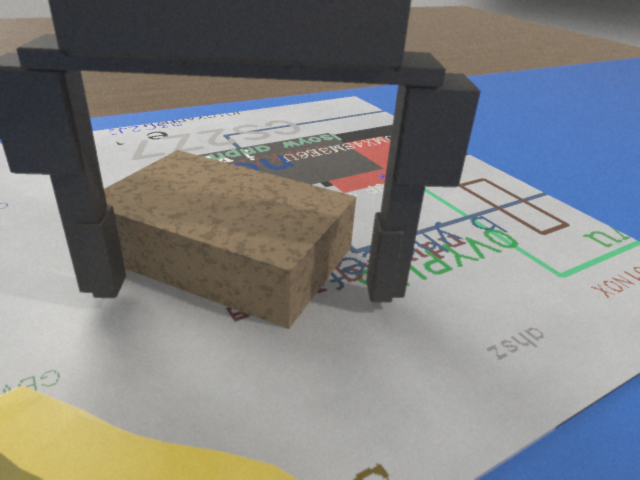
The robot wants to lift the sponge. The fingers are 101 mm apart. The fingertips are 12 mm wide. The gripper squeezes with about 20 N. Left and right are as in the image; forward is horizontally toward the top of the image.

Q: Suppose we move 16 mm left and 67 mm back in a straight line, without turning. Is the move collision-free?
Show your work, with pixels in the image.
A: Path of the gripper's tip: [246, 289] to [168, 425]
Height above the table: 7 mm to 7 mm
After 51 mm, a finger hits the banana at [14, 397].
Answer: No.
